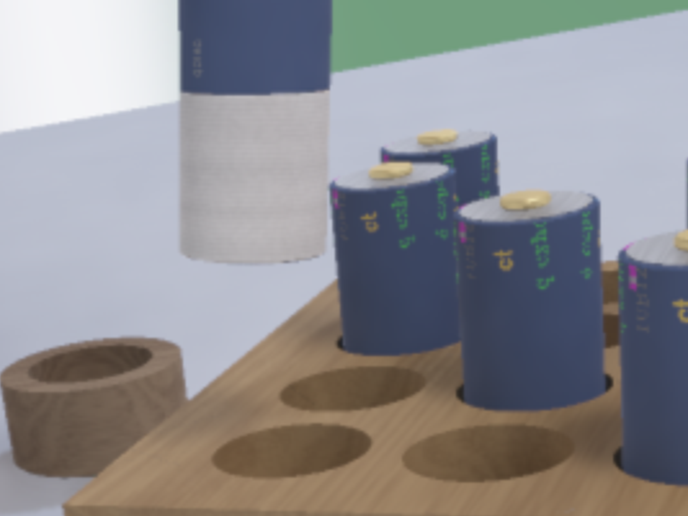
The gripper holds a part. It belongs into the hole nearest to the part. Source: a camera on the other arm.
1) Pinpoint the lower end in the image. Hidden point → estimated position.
(252, 253)
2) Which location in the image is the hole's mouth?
(291, 450)
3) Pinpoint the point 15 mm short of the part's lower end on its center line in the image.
(253, 129)
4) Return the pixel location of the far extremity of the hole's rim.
(288, 425)
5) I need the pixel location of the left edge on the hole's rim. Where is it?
(211, 459)
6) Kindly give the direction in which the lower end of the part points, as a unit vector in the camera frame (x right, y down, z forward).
[0.02, 0.93, 0.35]
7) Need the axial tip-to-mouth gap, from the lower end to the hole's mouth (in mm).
24.4 mm
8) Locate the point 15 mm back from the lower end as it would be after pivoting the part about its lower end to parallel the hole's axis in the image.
(238, 131)
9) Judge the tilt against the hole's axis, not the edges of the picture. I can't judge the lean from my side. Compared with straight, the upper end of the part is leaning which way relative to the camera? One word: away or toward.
away
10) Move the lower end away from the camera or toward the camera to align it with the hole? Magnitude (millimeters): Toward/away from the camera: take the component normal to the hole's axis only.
toward, 5.2 mm
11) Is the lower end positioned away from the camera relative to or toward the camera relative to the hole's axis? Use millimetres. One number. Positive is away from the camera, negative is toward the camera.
5.2
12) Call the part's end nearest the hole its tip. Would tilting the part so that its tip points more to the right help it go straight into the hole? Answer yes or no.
yes
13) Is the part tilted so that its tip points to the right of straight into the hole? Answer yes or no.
no
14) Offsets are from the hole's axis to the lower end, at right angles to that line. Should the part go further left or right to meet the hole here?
right
